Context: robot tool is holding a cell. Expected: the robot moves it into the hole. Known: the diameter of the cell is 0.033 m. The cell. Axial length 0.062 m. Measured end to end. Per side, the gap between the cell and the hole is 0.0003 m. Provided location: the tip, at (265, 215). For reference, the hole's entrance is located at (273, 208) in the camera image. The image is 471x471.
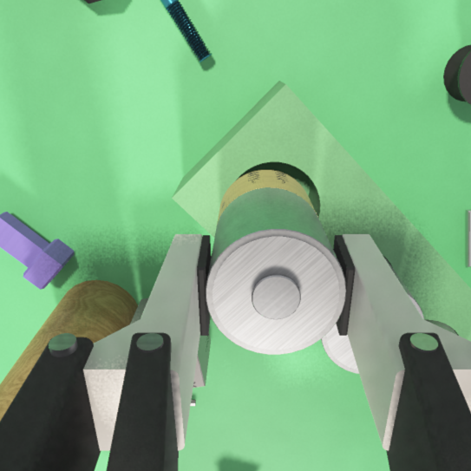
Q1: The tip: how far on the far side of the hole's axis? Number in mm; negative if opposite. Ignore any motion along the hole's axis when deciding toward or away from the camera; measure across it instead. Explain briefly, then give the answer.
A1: Tip at (265, 215), hole at (273, 208)
Gap along the axis ≈ 1.5 mm
Pushed straight in, it lands at (265, 213)
Its miss has a component of 4.3 px to the far side
Scale that way ≈ 2.66 px/mm
Offset = 4.3 / 2.66 = 1.6 mm
Answer: 1.6

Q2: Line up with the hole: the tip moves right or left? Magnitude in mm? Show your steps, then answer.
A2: Tip at (265, 215), hole at (273, 208)
Gap along the axis ≈ 1.5 mm
Pushed straight in, it lands at (265, 213)
Its miss has a component of 8.8 px left
Scale that way ≈ 2.79 px/mm
Offset = 8.8 / 2.79 = 3.2 mm
Answer: right, 3.2 mm

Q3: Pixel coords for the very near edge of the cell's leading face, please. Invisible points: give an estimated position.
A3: (258, 170)

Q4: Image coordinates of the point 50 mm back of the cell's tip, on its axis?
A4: (273, 275)

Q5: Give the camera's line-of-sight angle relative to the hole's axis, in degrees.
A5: 17°

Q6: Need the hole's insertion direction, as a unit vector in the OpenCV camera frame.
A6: [0.00, -0.34, 0.94]

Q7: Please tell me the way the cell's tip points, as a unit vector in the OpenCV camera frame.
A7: [0.00, -0.34, 0.94]

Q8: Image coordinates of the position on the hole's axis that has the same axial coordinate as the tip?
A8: (273, 209)
